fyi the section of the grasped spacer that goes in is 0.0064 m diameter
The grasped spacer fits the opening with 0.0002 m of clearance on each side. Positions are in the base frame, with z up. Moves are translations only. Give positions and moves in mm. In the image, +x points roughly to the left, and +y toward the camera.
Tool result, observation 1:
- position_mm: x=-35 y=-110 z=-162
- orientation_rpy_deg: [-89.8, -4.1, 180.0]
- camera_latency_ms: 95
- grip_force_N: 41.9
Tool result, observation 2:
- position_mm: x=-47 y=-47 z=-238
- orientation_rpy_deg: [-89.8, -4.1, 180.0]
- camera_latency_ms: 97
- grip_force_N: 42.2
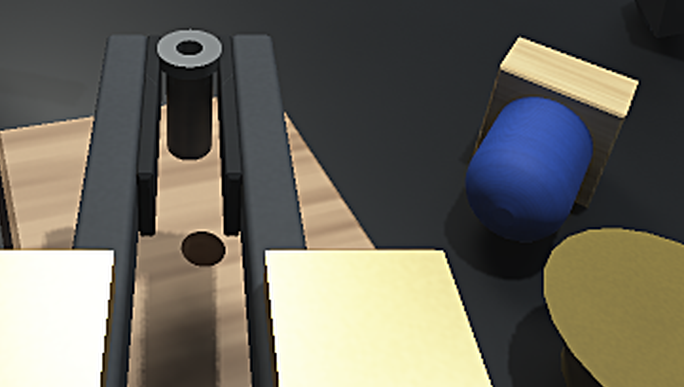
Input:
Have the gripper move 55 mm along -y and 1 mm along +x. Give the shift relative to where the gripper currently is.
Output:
x=1 y=-55 z=0

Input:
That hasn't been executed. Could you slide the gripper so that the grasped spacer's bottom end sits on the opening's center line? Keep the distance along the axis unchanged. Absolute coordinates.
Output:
x=-50 y=-45 z=-238

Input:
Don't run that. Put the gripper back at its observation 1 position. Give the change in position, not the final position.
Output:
x=12 y=-63 z=76
